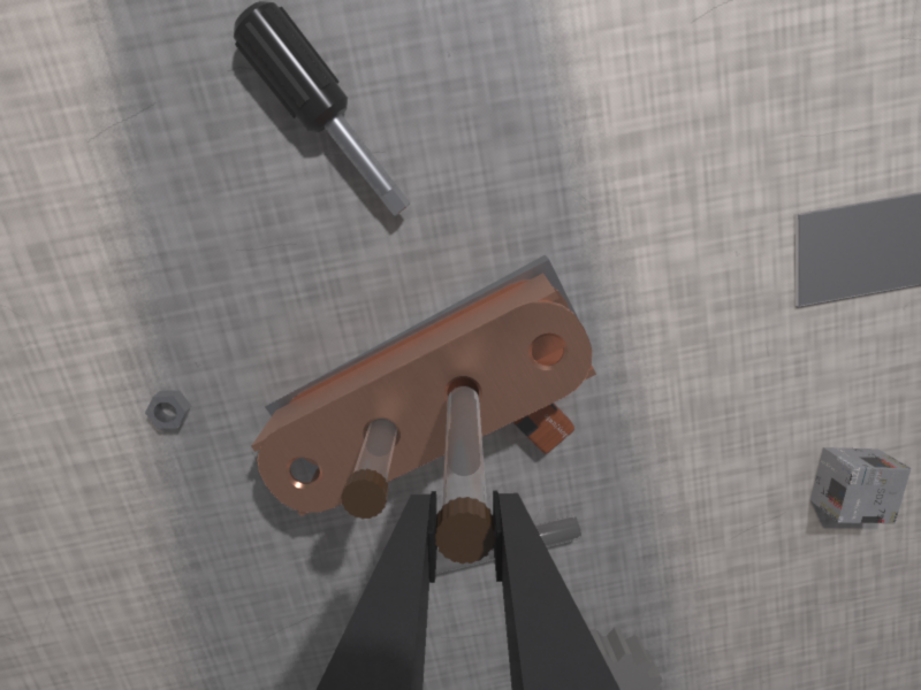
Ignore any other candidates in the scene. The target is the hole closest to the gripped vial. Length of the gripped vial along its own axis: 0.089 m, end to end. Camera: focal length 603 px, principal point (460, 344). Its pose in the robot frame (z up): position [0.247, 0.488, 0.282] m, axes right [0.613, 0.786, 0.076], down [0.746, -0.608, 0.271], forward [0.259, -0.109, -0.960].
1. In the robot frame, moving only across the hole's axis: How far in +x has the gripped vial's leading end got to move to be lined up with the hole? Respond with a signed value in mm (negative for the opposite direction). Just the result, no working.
1
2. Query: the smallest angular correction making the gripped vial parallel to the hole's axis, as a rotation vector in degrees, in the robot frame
[0, 0, 0]
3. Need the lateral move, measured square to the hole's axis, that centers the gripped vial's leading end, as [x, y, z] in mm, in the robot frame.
[0.7, -0.5, 0.0]
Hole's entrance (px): (463, 393)
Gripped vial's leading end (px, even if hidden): (463, 400)
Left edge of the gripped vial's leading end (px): (449, 400)
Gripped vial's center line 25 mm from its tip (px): (463, 427)
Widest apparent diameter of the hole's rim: 32 px
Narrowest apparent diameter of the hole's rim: 29 px
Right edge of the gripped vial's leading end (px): (477, 399)
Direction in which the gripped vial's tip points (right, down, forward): [0.00, -0.31, 0.95]
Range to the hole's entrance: 24.7 cm
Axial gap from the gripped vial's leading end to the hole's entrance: 8 mm
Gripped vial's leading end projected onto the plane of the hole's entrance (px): (463, 392)
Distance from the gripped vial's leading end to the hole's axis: 1 mm
